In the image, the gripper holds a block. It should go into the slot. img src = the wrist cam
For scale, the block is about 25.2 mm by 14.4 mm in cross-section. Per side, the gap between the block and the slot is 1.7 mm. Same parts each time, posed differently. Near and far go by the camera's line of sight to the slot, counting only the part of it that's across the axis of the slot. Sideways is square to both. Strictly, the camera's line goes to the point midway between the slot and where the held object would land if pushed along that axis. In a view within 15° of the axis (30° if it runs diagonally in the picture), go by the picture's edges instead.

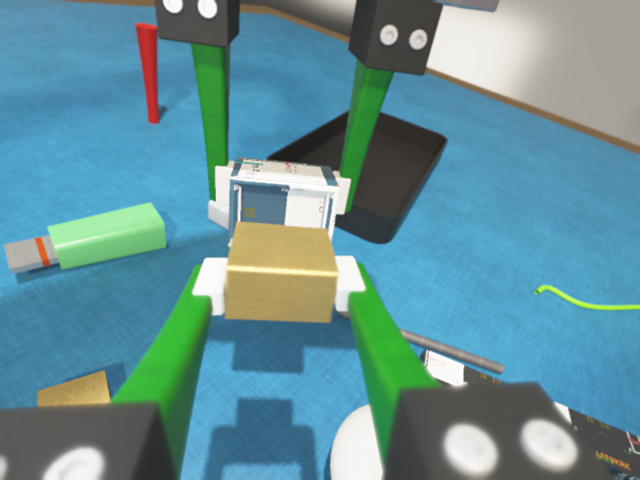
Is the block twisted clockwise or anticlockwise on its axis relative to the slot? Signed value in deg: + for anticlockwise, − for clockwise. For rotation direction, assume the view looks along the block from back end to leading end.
0
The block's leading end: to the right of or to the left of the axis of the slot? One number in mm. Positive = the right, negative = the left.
-0.8
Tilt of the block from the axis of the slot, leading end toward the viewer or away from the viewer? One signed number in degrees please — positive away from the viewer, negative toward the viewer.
0
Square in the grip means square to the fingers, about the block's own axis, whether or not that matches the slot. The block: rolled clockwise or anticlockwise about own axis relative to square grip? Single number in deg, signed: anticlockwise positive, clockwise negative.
-5
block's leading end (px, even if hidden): [280, 246]

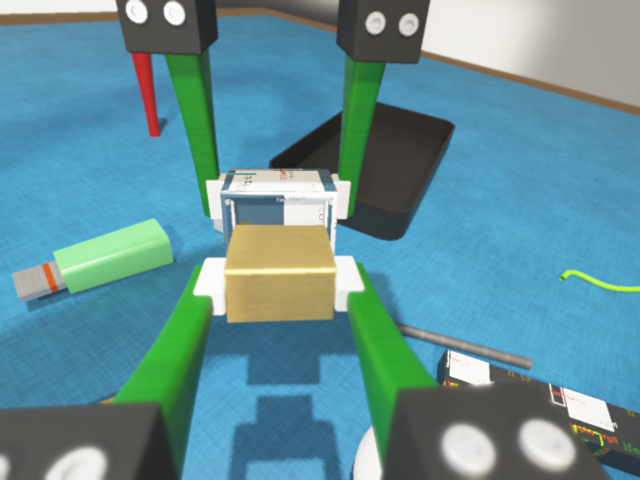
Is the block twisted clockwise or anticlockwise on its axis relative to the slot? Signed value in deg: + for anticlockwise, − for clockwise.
0
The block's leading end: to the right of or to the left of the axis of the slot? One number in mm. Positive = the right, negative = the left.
0.0
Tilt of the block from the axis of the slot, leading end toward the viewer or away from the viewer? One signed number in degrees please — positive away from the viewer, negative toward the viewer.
0
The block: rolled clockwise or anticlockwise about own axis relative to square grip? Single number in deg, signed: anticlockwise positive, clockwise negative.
0
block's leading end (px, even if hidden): [280, 246]

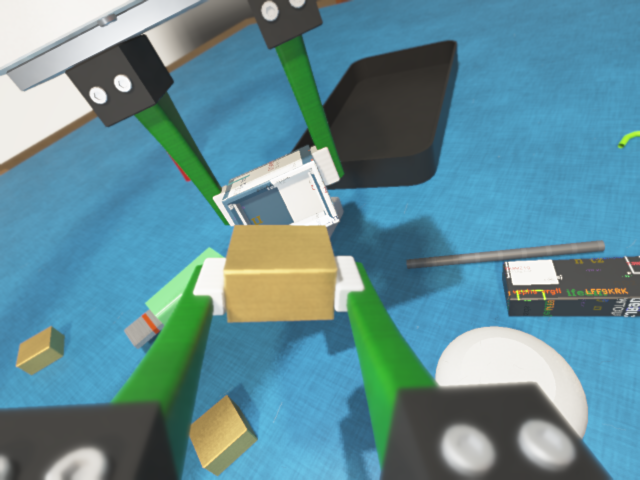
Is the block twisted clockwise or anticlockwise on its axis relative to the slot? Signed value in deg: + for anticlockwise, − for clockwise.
-25
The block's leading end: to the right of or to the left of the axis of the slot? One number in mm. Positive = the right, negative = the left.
-0.6
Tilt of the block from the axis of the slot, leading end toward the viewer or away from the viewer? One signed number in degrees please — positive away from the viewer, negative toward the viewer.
0
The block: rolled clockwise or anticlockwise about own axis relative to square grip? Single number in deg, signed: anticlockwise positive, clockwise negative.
0
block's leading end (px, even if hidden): [280, 246]

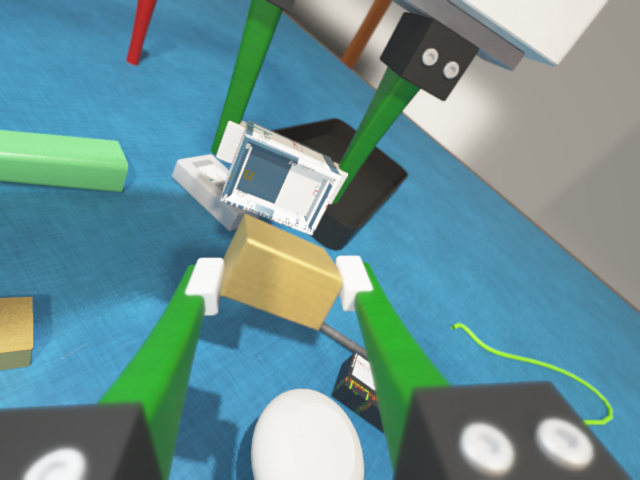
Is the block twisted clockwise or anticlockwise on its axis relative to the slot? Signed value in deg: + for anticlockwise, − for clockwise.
-4
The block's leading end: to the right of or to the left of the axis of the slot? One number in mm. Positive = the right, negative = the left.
-4.1
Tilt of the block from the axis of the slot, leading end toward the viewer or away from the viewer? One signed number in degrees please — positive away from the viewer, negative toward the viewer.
+10
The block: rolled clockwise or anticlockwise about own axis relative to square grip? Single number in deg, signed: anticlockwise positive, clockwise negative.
-27
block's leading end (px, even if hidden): [274, 252]

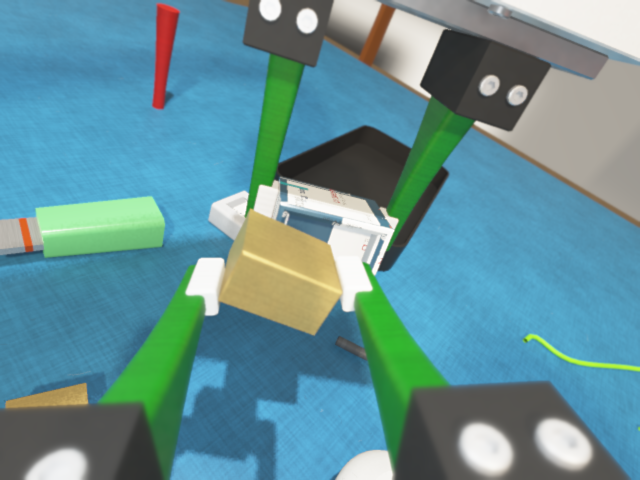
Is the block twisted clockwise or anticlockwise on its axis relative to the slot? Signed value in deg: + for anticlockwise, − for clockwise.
-12
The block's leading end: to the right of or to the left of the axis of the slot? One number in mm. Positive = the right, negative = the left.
-13.4
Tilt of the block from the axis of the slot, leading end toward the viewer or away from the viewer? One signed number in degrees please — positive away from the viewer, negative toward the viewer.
0
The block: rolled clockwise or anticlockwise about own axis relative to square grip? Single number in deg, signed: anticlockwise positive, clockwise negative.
-27
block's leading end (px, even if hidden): [280, 246]

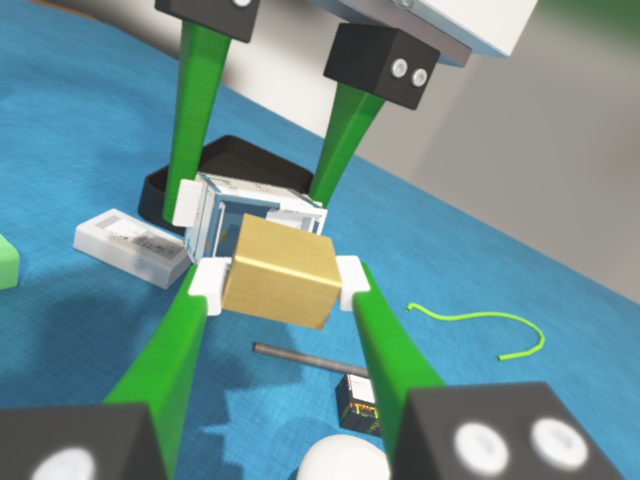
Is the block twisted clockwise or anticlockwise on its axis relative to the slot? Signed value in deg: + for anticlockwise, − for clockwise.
-2
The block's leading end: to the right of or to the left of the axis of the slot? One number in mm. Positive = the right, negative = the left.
+1.9
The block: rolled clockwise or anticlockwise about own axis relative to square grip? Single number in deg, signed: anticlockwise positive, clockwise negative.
-18
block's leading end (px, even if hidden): [281, 246]

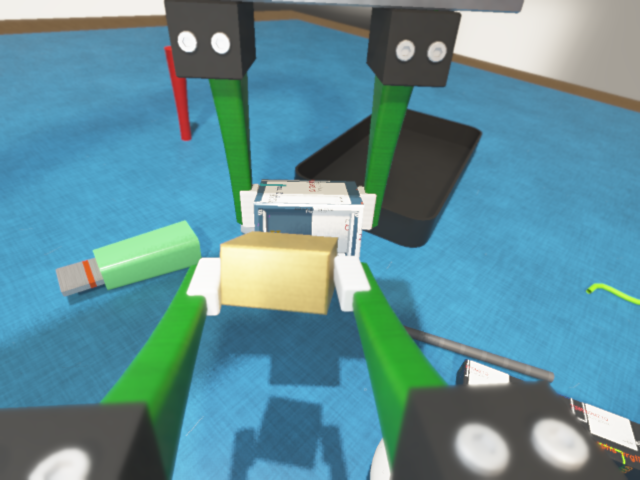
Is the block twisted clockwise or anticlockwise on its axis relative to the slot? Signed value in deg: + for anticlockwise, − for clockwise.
0
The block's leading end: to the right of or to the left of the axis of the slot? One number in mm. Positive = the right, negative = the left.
-4.3
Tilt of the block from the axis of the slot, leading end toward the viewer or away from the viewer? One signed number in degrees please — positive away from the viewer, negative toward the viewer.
+18
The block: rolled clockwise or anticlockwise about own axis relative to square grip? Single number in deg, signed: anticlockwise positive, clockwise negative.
-3
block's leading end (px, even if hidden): [294, 258]

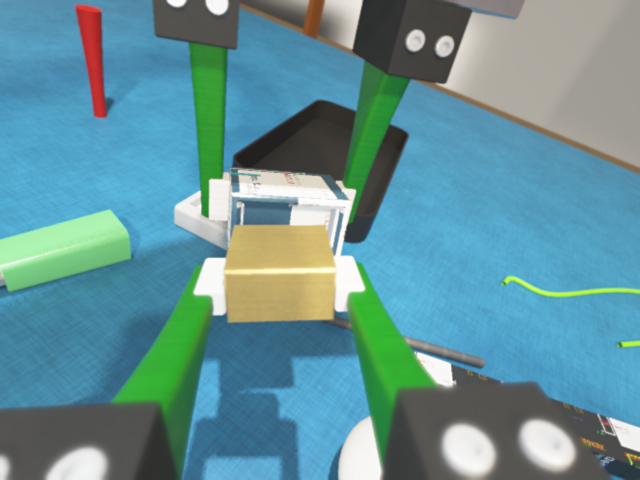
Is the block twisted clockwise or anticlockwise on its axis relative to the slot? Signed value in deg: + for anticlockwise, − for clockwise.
+6
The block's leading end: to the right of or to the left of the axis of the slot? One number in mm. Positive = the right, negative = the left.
-3.5
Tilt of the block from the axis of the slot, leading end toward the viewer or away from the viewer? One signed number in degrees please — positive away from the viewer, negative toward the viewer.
+3
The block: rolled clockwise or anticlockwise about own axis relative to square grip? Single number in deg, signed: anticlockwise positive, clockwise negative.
0
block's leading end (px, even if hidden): [280, 246]
